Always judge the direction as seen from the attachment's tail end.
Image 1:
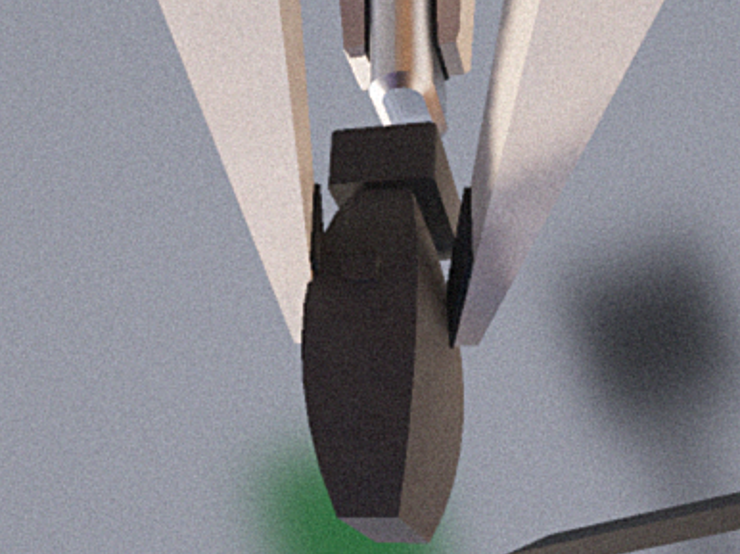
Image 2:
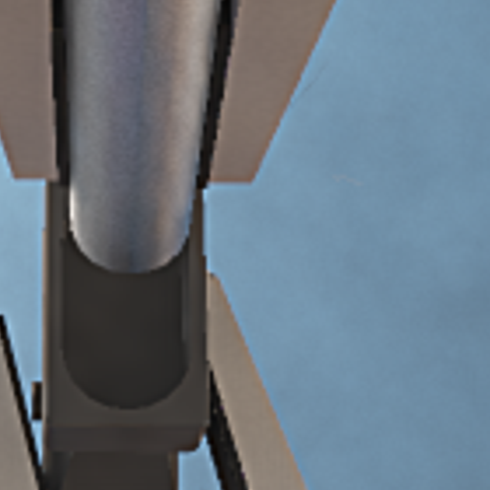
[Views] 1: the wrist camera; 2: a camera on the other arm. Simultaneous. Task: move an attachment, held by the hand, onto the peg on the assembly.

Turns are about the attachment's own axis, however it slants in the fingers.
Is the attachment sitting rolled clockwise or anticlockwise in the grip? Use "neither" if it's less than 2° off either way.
Anticlockwise
